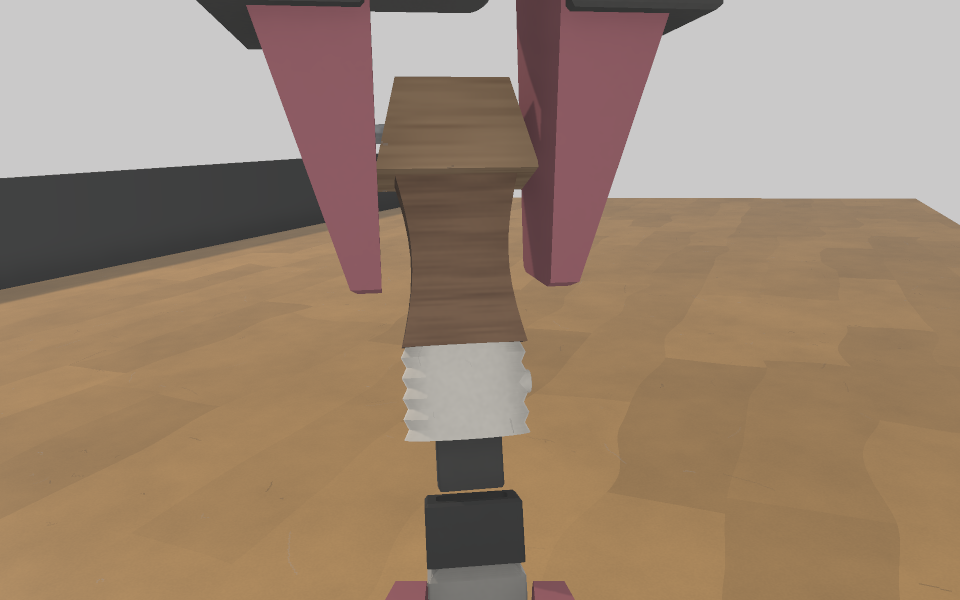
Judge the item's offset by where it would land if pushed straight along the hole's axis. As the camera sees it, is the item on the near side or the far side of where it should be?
the far side
